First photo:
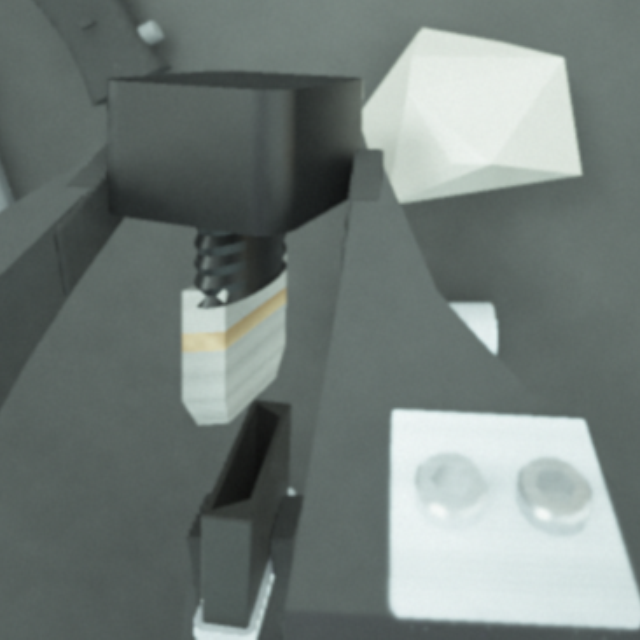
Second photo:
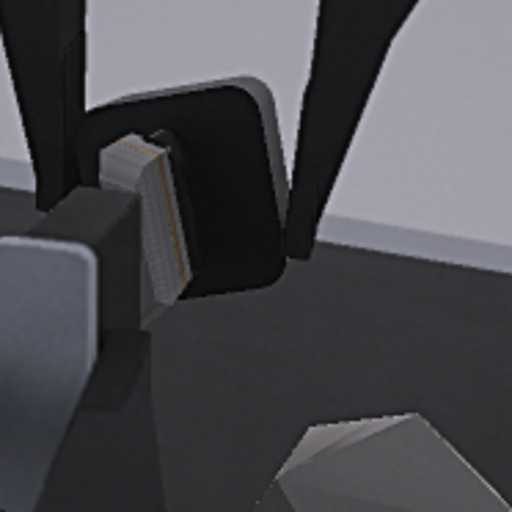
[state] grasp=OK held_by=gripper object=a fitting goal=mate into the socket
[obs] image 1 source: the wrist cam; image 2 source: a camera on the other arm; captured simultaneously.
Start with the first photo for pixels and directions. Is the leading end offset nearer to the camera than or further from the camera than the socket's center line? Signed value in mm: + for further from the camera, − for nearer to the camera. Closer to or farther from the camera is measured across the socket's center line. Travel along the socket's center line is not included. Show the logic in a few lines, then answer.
The first photo: leading end at (243, 395), socket at (251, 452)
The second photo: leading end at (129, 248), socket at (109, 300)
Let g be the gap along the axis, d the offset away from the first photo's camera, and s the offset to the right in the first photo
s ≈ -1.9 mm
In the first photo it looks 10.5 mm out along the axis: 0.76 g + 0.65 d + 0.01 s = 10.5
In the second photo it looks 8.5 mm out along the axis: 0.49 g - 0.83 d + 0.26 s = 8.5
Solving: g = 15.4 mm, d = -1.8 mm
Final answer: -1.8

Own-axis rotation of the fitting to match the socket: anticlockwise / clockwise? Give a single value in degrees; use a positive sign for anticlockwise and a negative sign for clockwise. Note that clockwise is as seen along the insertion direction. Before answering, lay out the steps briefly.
Across its leading end, its midline runs from (232, 393) to (253, 398)
Matched to the socket, that would run from (231, 395) to (254, 396)
So it's rolled about 14° clockwise
Final answer: 14

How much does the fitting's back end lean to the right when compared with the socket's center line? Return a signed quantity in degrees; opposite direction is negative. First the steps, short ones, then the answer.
Leading end at (243, 395)
50 mm back along its center line: (244, 154)
If it were straight, that would be at (246, 163)
The difference has a component of 1.5 px to the left
At about 5.32 px/mm, that's 1.5 / 5.32 = 0.3 mm
Its back end leans asin(0.3 / 50) = 0° that way
Final answer: 0

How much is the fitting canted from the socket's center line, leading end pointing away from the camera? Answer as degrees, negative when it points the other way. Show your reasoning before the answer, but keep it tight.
If it were straight, the fitting would be seen about 53° from end-on
It's seen about 61° from end-on
Its back end leans 61 - 53 = 8° further from the camera, so its leading end points nearer to the camera
Final answer: -8

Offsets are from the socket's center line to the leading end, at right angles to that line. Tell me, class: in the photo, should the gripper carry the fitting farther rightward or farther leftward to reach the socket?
It should carry it farther rightward.

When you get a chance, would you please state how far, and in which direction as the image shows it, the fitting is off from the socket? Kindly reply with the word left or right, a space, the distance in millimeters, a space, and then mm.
left 1.9 mm
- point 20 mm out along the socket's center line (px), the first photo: (252, 369)
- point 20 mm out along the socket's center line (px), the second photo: (146, 252)
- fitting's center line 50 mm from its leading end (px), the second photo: (188, 190)
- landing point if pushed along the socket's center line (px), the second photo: (100, 285)
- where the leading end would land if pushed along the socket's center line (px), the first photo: (242, 459)

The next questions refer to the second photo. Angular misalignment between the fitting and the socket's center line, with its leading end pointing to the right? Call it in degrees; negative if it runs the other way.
3
